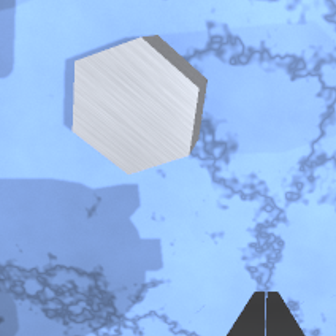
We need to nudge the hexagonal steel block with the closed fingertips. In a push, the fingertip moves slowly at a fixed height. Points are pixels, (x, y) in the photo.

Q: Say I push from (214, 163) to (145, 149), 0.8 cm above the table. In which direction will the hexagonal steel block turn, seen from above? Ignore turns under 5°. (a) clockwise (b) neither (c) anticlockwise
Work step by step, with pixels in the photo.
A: In the photo, it goes mostly left.
The center of mass is at (143, 104). Projected to the push's height, it's at (146, 101).
The push's line passes below the center of mass.
Pushing left, below the center of mass, turns it clockwise.
Answer: a
